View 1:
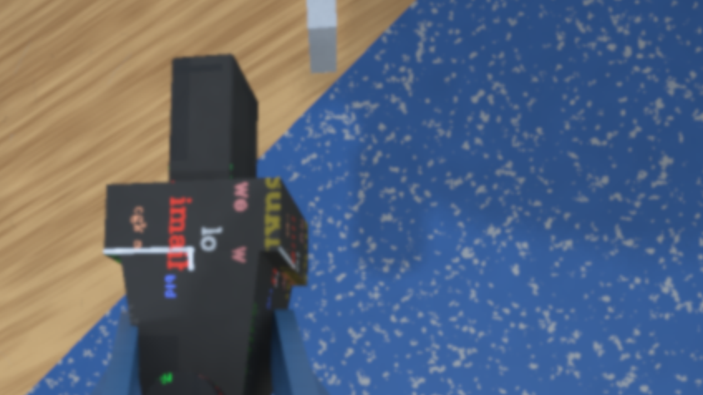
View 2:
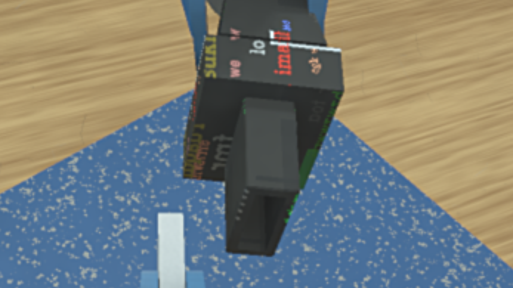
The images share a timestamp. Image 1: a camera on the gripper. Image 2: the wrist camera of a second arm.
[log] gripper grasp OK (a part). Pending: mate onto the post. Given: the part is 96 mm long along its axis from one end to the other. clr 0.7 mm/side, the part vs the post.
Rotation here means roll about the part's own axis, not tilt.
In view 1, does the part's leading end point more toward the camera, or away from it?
Away
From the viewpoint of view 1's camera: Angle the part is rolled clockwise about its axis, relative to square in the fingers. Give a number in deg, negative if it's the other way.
-13
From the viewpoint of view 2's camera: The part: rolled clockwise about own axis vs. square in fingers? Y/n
Yes
